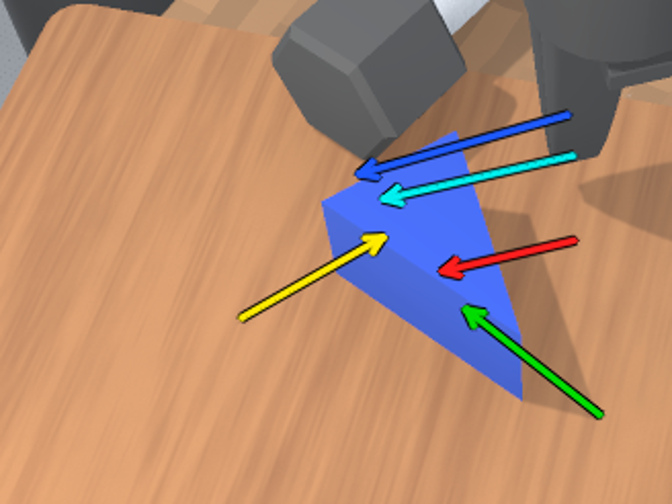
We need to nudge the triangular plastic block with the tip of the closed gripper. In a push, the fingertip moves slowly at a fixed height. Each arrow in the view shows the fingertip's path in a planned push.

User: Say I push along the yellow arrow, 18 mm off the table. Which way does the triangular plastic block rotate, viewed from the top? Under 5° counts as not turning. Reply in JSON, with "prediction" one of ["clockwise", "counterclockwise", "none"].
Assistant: {"prediction": "clockwise"}
